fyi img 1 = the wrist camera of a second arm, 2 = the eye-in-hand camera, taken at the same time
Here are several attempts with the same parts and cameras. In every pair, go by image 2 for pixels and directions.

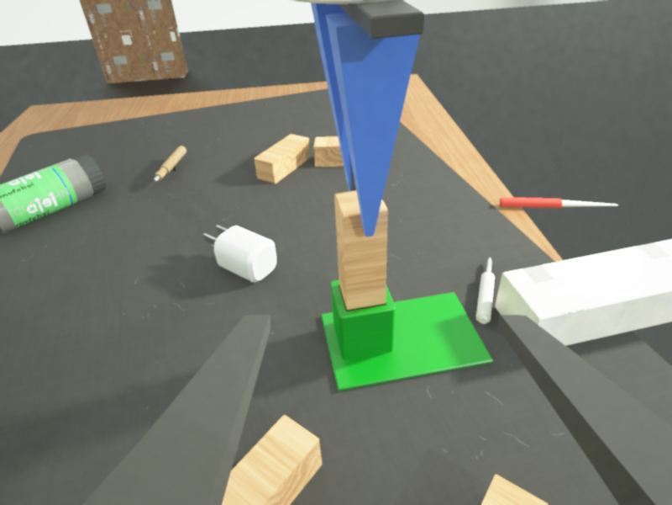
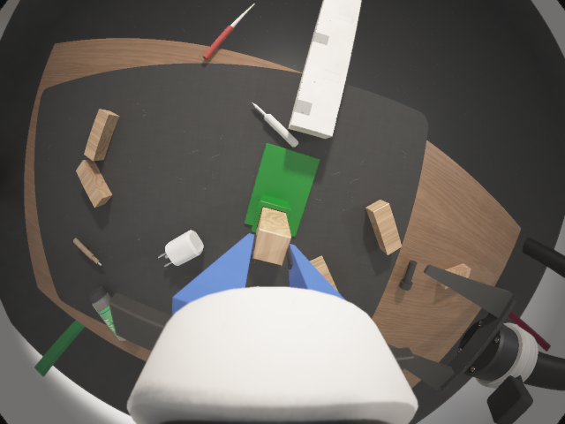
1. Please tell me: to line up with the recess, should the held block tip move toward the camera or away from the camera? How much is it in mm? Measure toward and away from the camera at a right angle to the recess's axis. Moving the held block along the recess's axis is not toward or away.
0.0 mm

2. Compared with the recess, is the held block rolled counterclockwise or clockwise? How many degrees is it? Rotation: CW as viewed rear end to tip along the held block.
0°

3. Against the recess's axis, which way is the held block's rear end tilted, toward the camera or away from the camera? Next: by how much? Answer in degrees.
0°

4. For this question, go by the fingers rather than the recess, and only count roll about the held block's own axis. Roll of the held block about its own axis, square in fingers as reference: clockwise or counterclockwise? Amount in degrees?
0°

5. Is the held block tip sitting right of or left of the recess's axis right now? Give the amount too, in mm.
0.0 mm

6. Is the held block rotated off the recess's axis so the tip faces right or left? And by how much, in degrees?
0°
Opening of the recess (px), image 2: [271, 220]
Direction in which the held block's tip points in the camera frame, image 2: [-0.05, -0.25, 0.97]

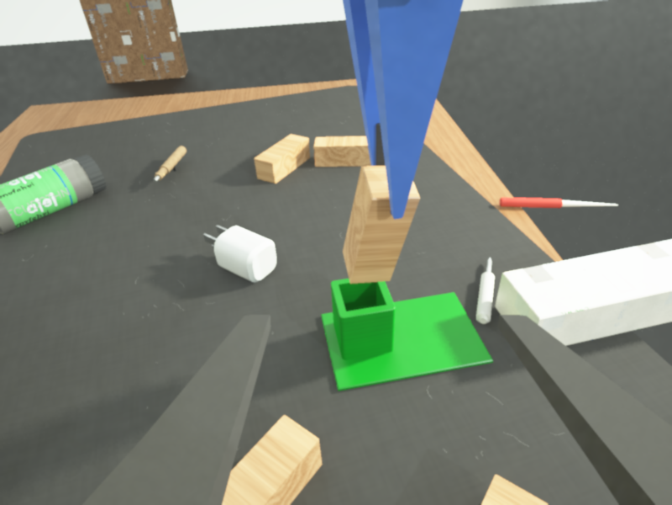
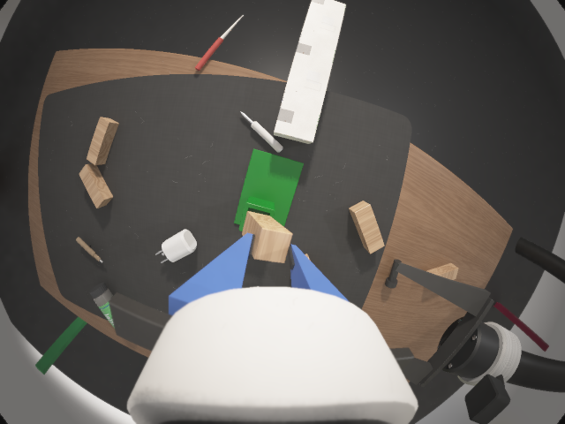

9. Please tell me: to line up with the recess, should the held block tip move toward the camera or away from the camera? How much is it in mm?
2.4 mm away

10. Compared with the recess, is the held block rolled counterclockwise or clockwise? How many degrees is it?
0°

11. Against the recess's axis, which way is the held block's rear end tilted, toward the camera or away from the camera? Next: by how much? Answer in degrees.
7° toward

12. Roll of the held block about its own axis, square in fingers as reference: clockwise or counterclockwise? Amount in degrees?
1° counterclockwise

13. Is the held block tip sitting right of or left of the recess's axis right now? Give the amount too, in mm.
0.1 mm right

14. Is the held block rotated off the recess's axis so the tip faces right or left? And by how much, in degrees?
14° left
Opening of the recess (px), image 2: [256, 220]
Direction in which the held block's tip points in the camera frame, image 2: [-0.31, -0.18, 0.93]

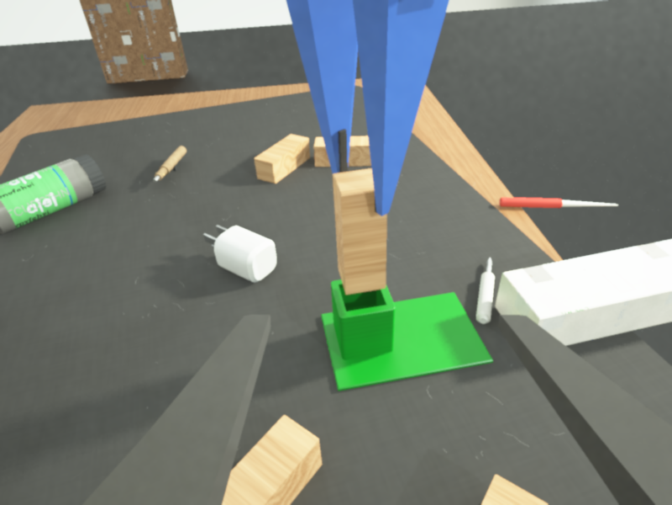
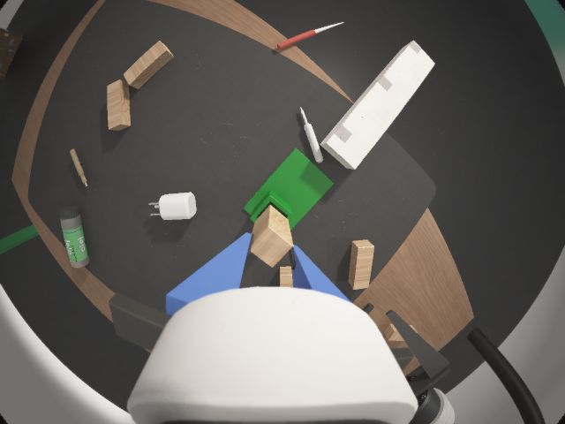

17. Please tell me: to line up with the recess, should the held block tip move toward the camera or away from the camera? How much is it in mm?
0.0 mm

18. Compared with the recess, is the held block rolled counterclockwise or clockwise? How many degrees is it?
0°

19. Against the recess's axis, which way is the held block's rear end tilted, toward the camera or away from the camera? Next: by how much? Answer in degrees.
0°

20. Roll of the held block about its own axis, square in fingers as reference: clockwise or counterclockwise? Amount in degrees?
25° clockwise

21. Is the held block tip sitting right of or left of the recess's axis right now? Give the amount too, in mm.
0.1 mm left

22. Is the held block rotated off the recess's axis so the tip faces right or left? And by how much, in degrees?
0°
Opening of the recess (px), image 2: [271, 217]
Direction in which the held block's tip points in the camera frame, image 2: [-0.04, -0.26, 0.97]

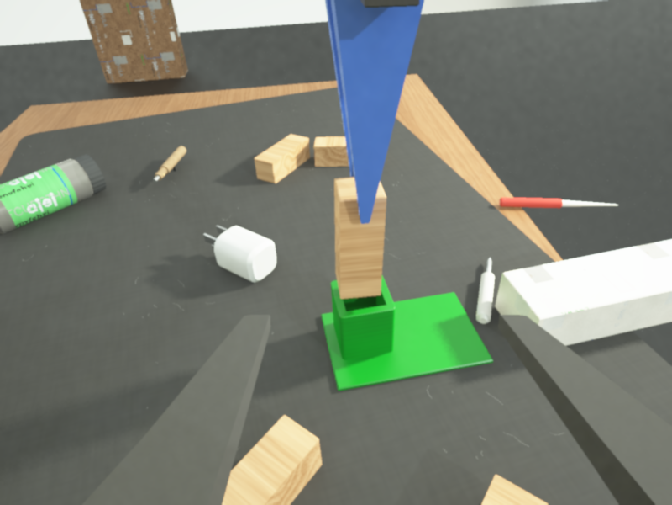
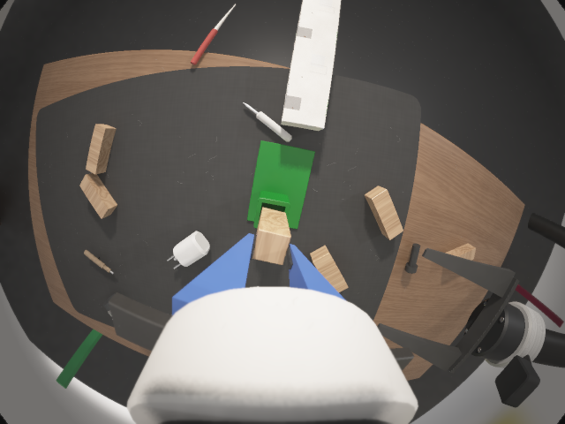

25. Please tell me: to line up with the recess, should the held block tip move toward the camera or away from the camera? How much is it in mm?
2.4 mm toward

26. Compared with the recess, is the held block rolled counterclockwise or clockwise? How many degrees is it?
4° clockwise

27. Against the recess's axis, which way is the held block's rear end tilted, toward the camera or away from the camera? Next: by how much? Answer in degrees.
2° toward

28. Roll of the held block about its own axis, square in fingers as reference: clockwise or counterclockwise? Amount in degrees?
2° counterclockwise

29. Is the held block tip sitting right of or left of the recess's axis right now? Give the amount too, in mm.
0.3 mm left

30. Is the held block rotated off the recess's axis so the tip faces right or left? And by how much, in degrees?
0°
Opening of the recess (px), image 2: [271, 215]
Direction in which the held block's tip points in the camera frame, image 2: [-0.05, -0.25, 0.97]

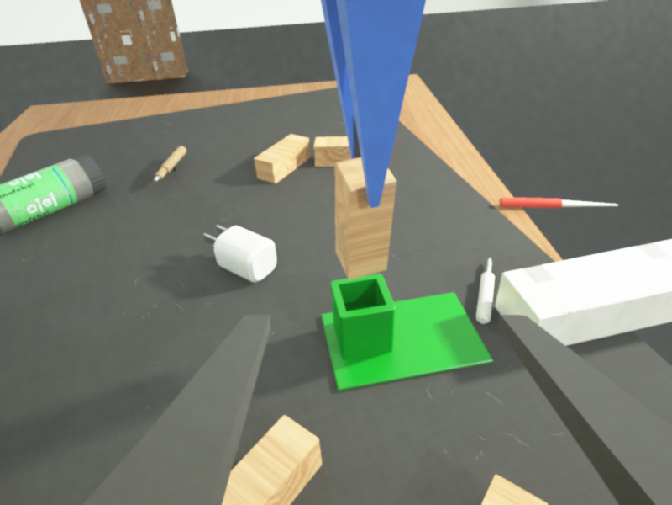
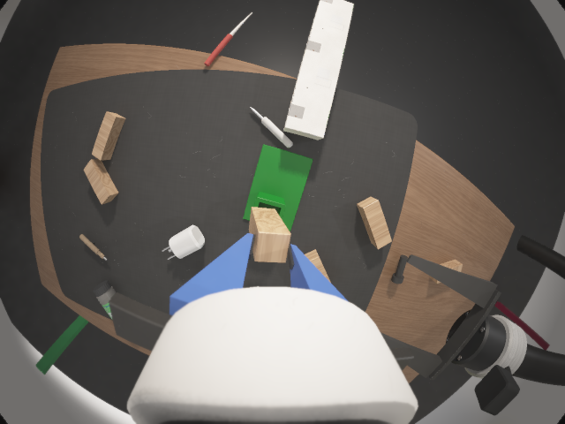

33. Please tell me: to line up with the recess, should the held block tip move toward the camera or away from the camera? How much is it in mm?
1.5 mm away

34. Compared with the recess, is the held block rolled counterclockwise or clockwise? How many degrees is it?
8° counterclockwise

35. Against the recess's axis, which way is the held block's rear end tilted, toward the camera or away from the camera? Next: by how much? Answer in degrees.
1° away

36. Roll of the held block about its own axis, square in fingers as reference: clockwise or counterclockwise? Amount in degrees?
8° counterclockwise

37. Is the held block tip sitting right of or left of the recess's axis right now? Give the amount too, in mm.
5.1 mm left

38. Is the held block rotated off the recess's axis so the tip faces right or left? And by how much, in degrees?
10° left
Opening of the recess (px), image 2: [267, 215]
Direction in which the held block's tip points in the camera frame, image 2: [-0.21, -0.29, 0.94]
